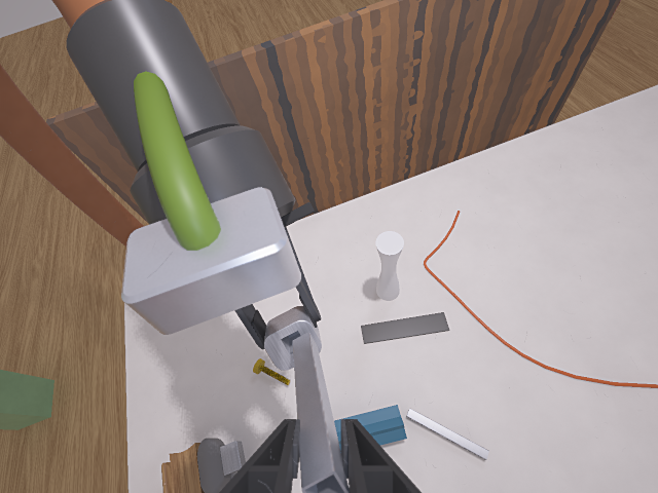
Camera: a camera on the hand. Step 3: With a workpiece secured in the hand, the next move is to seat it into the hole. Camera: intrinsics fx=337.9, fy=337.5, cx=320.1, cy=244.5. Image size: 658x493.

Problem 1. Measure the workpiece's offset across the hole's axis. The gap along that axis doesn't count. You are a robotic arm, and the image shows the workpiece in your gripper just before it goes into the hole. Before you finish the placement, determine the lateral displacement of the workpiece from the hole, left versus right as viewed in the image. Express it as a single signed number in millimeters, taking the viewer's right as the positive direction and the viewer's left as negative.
+5.8 mm

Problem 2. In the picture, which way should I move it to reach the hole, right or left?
left

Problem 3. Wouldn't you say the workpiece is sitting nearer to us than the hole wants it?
Yes

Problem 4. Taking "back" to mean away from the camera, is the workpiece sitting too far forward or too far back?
too far forward

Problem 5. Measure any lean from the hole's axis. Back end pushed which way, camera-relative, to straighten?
Away from the camera.

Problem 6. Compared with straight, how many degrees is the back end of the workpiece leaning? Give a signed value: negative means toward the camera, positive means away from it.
-2°

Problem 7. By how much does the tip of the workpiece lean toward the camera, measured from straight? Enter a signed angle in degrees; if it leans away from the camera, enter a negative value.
-2°

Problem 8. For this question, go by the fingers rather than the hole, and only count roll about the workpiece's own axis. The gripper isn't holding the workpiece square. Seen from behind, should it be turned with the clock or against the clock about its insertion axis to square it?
It should be turned with the clock.
